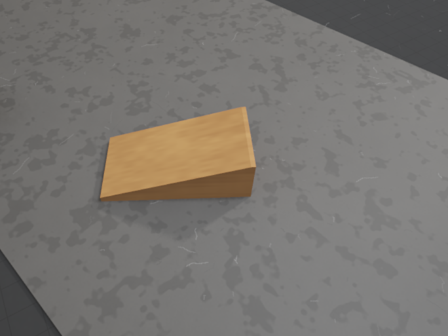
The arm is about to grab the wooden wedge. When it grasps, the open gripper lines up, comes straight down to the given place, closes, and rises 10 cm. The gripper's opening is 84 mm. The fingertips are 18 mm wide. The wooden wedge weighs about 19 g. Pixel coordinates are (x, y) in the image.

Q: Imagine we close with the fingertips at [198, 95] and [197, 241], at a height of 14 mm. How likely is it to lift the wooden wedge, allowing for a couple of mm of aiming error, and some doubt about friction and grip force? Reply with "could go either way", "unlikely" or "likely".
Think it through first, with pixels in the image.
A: Way in: clear.
The fingers overlap it by 5 mm from their tips.
Width at the pads: 36 mm
Once gripped, the pads press on it head-on.
Weight: about 19 g
Center of mass: [194, 156], 3 mm horizontally from the middle of where it's gripped
The pads can hold that.
Answer: likely
